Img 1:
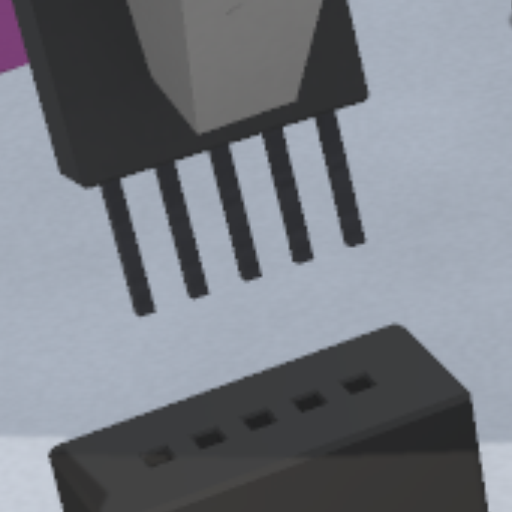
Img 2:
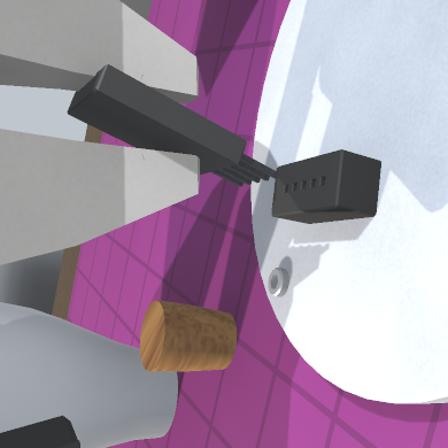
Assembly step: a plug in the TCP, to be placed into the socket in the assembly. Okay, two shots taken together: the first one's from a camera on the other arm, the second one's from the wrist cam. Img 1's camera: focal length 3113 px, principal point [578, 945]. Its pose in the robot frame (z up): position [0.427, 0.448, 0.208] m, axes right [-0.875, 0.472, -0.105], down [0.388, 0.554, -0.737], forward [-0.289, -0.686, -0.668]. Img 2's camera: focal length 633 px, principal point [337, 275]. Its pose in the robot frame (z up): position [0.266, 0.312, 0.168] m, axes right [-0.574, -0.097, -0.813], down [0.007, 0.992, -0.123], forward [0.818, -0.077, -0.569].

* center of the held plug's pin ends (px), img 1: [251, 277]
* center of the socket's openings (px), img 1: [258, 419]
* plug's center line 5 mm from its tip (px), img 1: [231, 198]
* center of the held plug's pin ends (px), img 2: [259, 180]
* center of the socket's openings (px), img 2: [303, 185]
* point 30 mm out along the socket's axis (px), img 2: [159, 150]
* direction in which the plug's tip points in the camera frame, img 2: [0.76, 0.34, 0.55]
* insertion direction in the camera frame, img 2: [0.81, 0.12, 0.57]
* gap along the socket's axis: 10.5 mm
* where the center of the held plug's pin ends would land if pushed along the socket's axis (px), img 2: [305, 191]
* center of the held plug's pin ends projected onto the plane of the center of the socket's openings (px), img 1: [280, 423]
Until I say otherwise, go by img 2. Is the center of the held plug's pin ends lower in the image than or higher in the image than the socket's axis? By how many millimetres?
lower, 1.1 mm
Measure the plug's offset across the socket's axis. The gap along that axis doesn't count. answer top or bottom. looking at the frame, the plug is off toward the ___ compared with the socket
bottom
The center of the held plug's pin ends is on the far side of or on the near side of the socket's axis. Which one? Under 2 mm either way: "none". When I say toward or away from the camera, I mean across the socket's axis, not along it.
none
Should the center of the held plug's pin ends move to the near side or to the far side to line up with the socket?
far side
